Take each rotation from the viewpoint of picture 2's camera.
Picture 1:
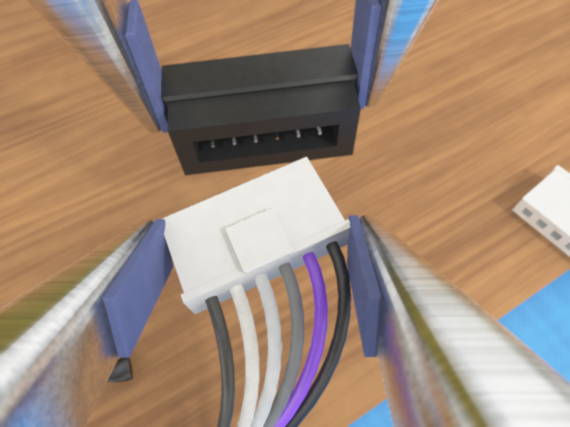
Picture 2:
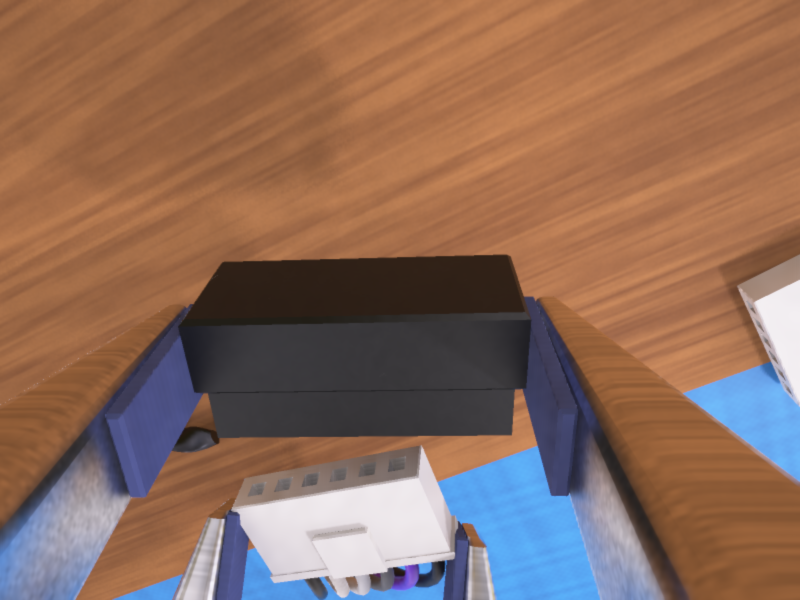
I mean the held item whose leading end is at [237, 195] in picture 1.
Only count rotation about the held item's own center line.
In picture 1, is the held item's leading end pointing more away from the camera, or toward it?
Away
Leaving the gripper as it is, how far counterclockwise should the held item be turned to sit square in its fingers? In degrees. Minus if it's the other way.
3.1
